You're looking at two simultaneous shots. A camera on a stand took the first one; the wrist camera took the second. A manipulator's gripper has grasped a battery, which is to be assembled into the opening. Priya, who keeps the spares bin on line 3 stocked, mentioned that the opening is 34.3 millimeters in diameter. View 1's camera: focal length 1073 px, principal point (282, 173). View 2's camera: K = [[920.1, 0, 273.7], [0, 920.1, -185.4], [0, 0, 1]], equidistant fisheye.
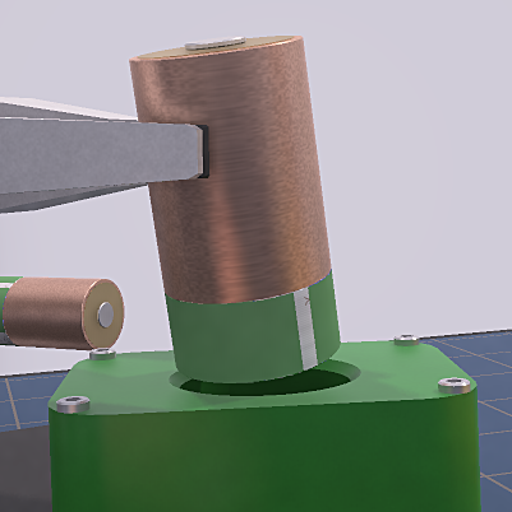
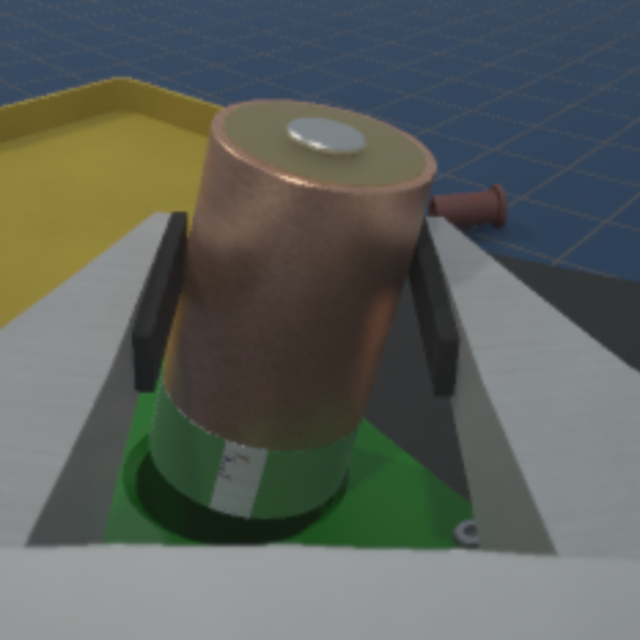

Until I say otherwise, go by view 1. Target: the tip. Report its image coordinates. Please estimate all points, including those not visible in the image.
(258, 352)
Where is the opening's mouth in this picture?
(265, 374)
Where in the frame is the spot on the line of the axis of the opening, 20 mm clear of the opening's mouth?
(261, 274)
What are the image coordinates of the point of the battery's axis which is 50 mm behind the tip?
(223, 104)
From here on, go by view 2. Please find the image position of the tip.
(247, 453)
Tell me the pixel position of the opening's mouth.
(235, 472)
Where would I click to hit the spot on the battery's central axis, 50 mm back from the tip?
(309, 206)
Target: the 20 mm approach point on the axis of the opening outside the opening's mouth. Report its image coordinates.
(234, 385)
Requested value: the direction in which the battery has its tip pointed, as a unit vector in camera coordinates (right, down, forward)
[-0.19, 0.98, 0.03]
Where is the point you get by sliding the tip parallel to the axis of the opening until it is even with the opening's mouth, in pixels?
(247, 473)
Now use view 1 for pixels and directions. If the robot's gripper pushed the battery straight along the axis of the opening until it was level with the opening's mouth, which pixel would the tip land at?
(259, 376)
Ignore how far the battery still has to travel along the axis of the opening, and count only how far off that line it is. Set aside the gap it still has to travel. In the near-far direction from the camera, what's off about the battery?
It's too near the camera.
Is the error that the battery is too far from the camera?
No
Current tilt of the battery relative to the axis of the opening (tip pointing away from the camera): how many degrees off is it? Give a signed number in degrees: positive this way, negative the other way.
+9
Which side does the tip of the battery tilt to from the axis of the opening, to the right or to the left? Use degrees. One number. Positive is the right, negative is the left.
+5
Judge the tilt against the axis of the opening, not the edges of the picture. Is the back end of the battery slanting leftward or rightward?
It slants leftward.
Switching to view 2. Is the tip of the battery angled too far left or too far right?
Too far left
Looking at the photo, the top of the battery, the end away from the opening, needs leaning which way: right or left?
left
